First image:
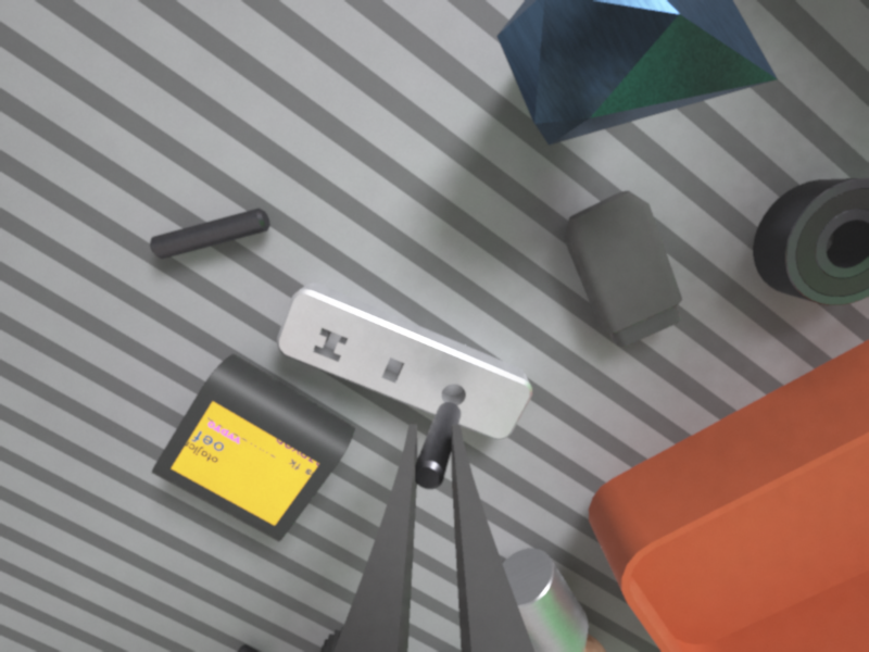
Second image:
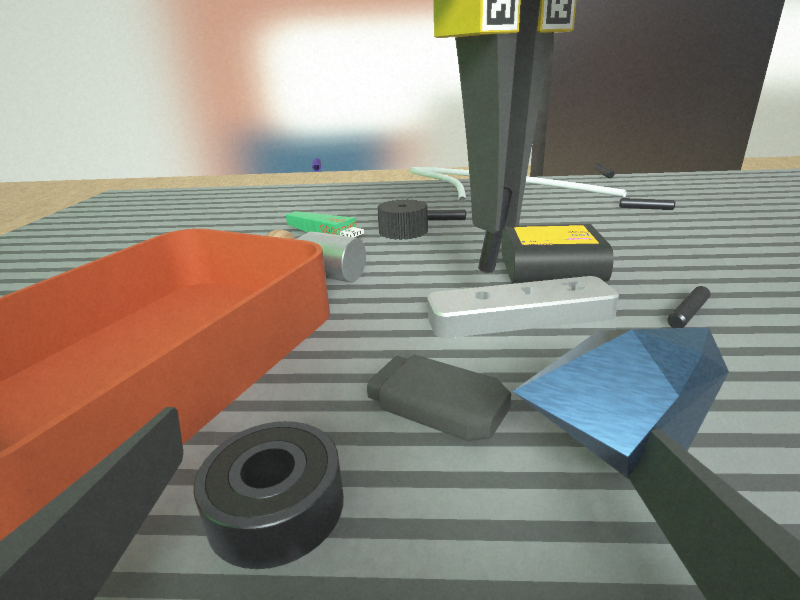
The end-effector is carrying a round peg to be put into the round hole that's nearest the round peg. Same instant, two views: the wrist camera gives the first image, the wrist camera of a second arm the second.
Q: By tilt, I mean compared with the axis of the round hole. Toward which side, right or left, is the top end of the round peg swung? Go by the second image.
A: right
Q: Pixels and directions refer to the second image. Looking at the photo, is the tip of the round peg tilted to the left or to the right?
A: To the left.
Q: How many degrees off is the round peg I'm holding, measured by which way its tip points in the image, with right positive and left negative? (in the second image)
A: -10°
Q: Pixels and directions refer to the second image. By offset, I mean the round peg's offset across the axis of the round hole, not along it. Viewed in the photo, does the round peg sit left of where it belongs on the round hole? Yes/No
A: No
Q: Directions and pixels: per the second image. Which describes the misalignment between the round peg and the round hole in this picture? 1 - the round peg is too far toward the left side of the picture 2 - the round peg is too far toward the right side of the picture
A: 2
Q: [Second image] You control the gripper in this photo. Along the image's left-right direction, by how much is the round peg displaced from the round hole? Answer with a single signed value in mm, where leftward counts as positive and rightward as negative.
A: -1 mm
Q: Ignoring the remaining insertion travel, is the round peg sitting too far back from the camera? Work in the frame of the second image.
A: Yes.
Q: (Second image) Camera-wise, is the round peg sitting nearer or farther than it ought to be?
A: farther
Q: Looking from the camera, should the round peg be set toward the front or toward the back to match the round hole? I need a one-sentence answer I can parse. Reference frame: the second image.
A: It should be set toward the front.
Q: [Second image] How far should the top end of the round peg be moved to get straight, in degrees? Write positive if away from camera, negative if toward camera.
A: -4°
